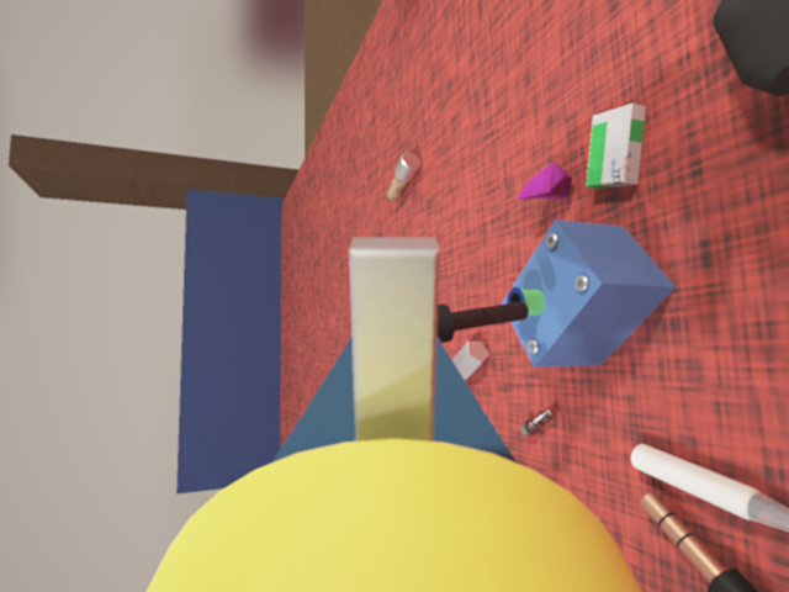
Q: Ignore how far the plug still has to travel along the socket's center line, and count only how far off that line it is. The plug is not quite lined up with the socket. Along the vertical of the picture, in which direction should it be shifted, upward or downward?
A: Upward
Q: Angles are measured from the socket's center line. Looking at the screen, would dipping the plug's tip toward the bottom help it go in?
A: Yes
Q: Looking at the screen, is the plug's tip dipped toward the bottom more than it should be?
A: No
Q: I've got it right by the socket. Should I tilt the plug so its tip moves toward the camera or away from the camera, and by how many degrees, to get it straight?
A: Tip away from the camera, 2°
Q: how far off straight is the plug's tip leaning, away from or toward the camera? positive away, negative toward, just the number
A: -2°
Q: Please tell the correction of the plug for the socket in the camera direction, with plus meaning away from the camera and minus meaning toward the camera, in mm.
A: +11.4 mm
